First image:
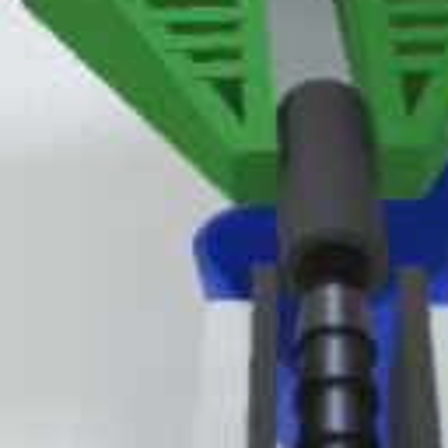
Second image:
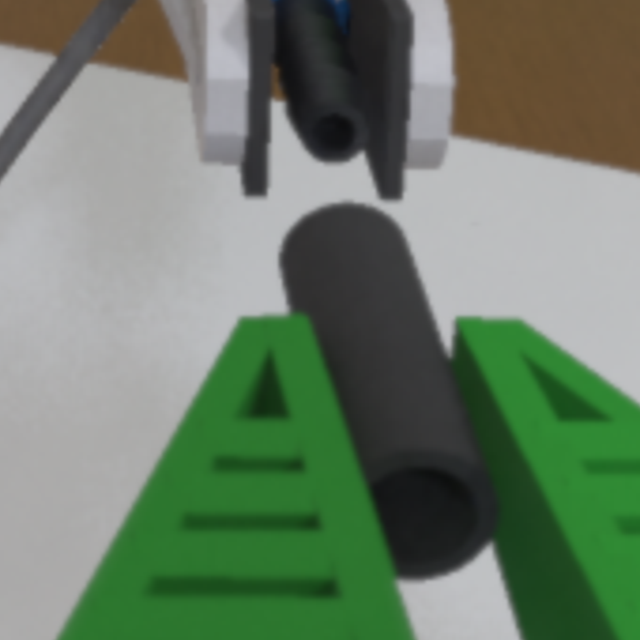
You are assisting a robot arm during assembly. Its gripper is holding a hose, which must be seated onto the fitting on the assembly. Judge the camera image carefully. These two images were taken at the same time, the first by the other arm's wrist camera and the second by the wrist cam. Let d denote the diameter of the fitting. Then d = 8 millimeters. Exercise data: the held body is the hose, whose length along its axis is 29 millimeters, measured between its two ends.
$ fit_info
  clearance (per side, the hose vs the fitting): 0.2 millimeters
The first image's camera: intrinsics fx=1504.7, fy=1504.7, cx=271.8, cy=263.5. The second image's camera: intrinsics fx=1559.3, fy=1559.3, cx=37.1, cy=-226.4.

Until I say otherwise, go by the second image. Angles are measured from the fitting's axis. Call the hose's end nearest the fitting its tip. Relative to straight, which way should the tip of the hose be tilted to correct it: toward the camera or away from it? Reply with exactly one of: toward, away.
away
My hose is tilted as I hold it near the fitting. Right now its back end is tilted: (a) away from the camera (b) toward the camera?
a
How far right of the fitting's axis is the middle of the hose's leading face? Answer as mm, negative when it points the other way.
-2.1
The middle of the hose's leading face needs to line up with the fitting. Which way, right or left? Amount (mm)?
Right, 2.1 mm
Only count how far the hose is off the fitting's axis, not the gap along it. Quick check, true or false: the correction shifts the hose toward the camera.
True
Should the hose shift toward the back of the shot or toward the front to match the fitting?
Toward the front
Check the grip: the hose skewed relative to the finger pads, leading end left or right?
Right
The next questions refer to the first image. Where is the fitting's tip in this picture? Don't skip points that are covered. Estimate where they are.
(334, 308)
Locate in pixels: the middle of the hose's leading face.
(334, 273)
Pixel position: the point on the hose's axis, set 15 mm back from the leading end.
(327, 188)
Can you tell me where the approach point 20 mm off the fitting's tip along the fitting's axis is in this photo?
(330, 175)
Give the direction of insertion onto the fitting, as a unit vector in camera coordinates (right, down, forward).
[-0.01, 0.67, -0.74]
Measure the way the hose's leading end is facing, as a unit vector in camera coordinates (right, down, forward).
[0.02, 0.62, -0.78]
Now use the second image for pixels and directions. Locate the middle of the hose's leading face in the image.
(343, 256)
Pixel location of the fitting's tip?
(334, 133)
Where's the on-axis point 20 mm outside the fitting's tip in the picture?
(368, 249)
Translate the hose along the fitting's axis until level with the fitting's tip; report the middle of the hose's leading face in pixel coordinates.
(326, 191)
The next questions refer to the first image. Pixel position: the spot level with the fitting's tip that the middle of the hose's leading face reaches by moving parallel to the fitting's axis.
(336, 351)
